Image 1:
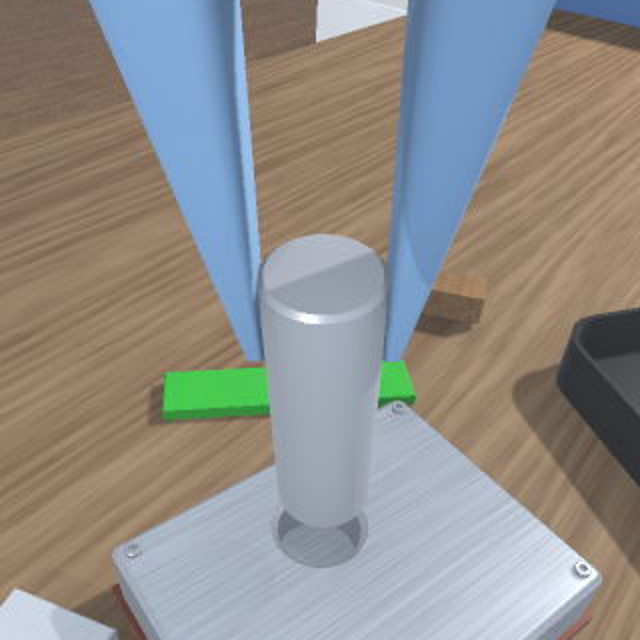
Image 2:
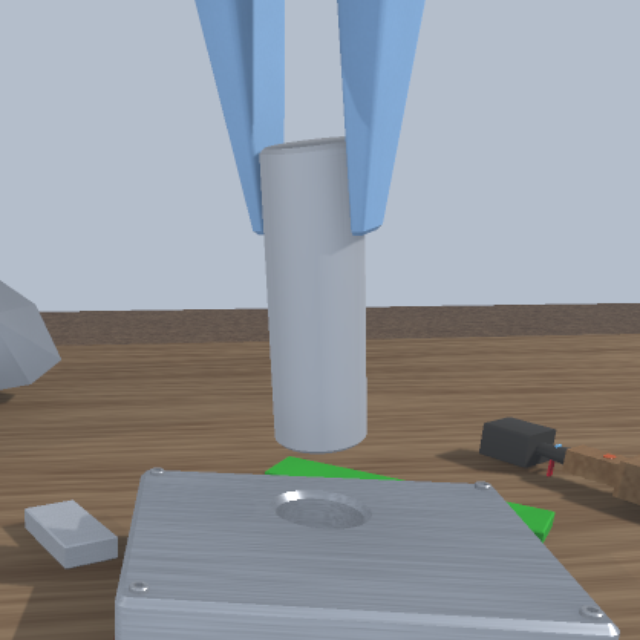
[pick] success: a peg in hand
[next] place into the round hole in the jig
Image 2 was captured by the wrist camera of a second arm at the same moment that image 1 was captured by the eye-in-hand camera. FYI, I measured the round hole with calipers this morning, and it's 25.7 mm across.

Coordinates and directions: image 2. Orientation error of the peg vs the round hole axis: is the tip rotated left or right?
Right
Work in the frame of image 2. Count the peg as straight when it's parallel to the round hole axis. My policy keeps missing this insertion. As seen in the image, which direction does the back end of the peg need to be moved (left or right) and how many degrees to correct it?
Right, 7 degrees
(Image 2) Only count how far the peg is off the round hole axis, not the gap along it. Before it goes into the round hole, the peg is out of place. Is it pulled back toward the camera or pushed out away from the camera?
Pulled back
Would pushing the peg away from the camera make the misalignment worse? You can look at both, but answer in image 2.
No
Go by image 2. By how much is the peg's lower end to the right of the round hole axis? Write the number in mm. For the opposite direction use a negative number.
-2.0
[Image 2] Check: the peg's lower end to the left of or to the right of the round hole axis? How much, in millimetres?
2.0 mm left
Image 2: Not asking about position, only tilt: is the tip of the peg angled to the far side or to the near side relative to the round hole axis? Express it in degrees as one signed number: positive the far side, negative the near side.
6
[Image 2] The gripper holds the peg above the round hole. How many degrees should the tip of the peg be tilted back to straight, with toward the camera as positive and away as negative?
+6°
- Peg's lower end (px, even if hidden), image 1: (323, 487)
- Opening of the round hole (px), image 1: (319, 524)
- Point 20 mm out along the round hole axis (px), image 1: (323, 482)
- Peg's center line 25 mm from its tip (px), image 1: (323, 436)
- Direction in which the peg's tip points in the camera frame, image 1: [0.01, 0.66, 0.75]
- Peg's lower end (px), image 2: (320, 437)
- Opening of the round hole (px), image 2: (320, 508)
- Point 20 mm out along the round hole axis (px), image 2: (326, 444)
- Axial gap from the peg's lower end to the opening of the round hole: 23.2 mm
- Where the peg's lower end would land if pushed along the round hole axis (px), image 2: (313, 512)
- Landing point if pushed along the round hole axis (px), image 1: (319, 536)
